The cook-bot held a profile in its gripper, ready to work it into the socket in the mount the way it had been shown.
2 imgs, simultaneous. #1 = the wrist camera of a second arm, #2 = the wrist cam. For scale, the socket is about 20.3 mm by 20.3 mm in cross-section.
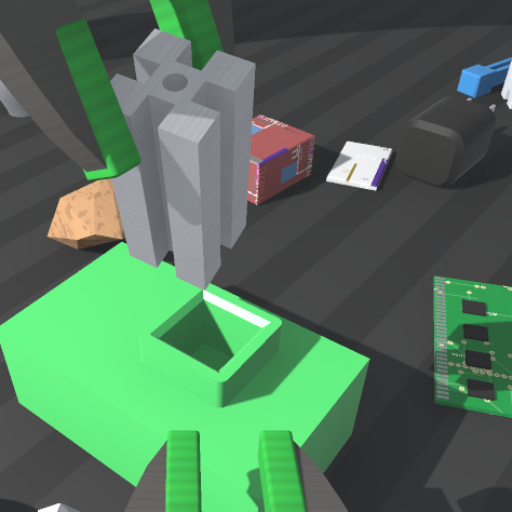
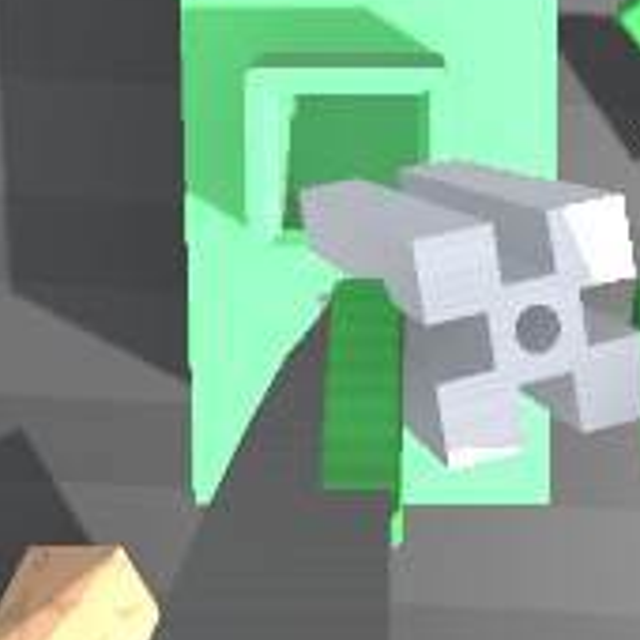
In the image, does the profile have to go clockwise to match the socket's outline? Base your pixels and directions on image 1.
Yes.
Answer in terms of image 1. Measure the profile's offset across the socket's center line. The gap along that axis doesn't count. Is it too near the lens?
Yes
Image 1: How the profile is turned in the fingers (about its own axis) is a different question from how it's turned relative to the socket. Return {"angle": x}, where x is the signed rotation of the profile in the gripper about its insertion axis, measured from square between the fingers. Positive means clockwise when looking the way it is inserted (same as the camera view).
{"angle": -10}
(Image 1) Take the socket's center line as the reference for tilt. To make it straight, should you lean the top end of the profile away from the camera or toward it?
away
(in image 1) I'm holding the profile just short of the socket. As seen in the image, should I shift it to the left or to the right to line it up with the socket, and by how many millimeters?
To the right, 5 mm
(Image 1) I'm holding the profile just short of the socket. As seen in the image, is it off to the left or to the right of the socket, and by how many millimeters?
To the left, 5 mm
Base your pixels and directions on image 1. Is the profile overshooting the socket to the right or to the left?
left
